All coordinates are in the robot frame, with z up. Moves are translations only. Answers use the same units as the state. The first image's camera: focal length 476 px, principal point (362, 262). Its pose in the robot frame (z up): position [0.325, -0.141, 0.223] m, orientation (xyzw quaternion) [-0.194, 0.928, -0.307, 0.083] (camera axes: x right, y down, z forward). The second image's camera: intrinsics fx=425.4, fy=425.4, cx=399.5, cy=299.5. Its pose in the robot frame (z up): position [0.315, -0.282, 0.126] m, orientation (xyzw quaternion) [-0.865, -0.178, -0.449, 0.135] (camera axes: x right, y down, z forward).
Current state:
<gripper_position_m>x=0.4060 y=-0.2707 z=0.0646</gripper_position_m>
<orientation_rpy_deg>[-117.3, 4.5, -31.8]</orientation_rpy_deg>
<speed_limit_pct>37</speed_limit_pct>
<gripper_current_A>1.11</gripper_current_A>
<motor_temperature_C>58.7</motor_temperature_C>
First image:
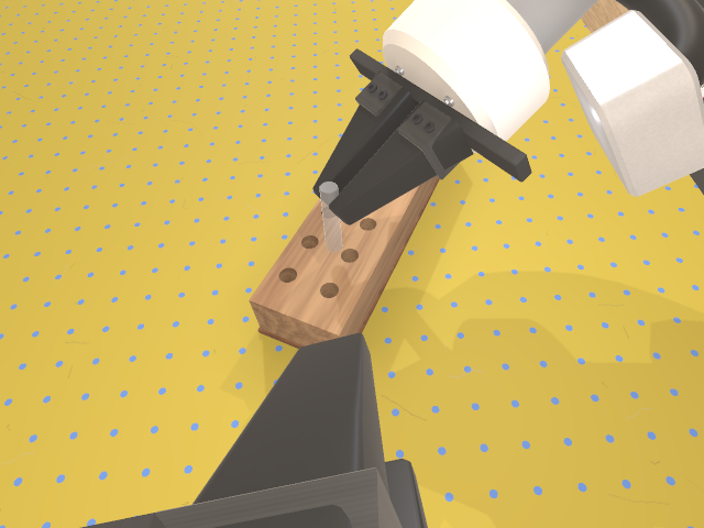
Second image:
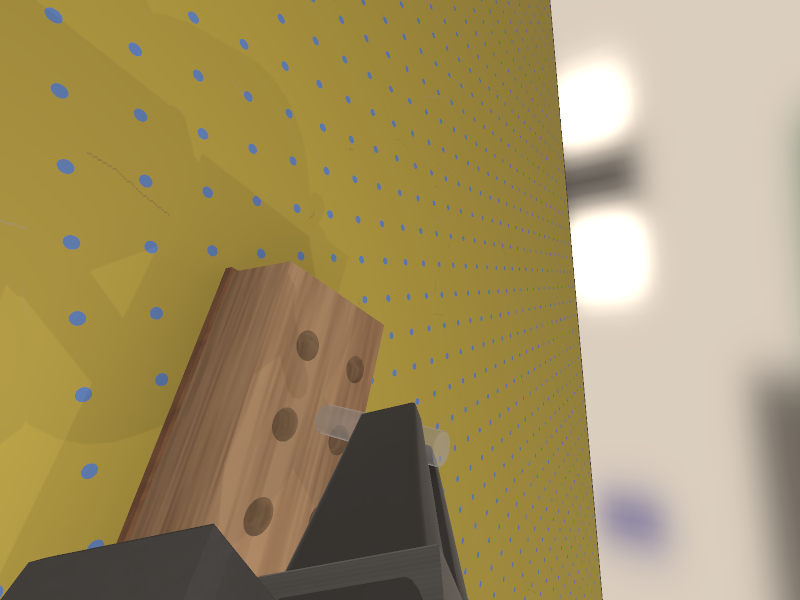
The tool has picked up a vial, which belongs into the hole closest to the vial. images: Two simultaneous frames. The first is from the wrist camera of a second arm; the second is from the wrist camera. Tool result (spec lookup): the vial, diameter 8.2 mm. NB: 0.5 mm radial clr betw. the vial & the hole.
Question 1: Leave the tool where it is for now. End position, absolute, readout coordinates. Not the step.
x=0.4060 y=-0.2707 z=0.0646
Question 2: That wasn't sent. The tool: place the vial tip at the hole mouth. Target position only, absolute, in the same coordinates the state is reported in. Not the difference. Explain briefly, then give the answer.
Now at x=0.4060 y=-0.2707 z=0.0646
Move by x=-0.0063 y=-0.0036 z=-0.0079
x: 0.4060 - 0.0063 = 0.3997
y: -0.2707 - 0.0036 = -0.2743
z: 0.0646 - 0.0079 = 0.0567
Answer: x=0.3997 y=-0.2743 z=0.0567
